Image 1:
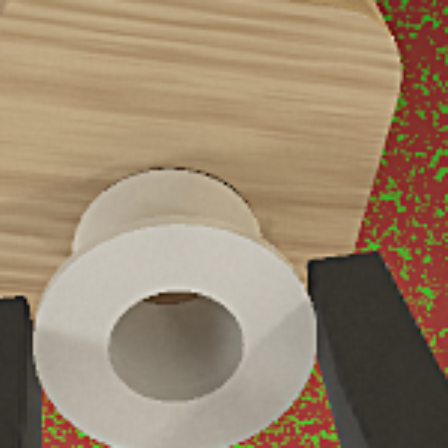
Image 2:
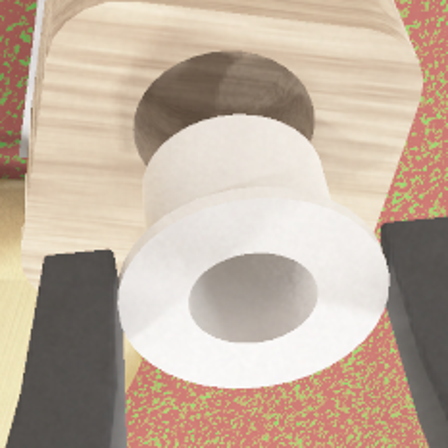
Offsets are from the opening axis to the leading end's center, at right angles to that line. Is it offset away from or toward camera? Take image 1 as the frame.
Toward
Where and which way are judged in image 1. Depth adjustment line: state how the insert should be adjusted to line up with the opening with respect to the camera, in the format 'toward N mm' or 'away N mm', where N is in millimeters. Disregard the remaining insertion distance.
away 4 mm
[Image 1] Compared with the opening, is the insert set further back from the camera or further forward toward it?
Further forward
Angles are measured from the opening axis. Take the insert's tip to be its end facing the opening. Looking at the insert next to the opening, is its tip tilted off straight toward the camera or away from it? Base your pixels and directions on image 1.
Its tip is tilted off away from the camera.
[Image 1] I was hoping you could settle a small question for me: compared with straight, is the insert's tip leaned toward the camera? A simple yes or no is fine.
No
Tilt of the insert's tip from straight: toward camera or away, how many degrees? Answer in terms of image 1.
Away, 3°
